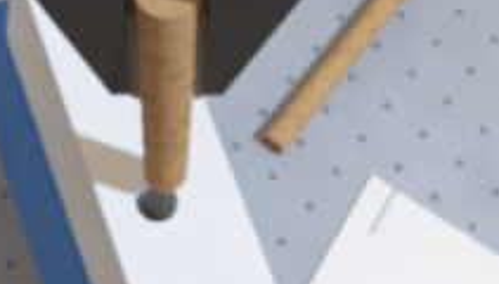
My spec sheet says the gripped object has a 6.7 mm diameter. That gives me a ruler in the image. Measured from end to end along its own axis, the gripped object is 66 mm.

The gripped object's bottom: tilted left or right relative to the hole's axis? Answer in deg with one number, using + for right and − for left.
10

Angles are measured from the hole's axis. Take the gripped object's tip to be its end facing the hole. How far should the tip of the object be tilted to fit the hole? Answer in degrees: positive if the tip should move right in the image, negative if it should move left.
-10°

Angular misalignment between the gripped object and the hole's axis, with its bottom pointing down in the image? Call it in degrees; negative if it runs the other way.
1
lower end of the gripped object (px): (165, 171)
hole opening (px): (156, 201)
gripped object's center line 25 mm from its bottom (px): (166, 118)
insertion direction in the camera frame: [-0.15, 0.31, 0.94]
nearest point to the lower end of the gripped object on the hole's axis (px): (165, 188)
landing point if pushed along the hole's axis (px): (157, 185)
